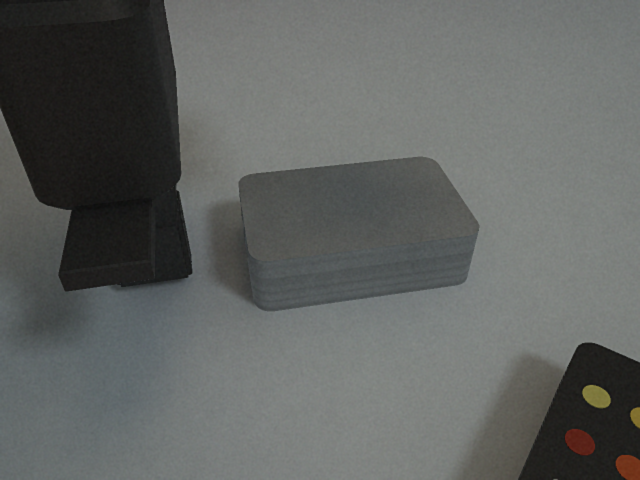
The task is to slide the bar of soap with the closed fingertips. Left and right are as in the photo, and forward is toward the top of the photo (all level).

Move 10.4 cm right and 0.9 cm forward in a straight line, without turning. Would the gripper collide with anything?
Yes.
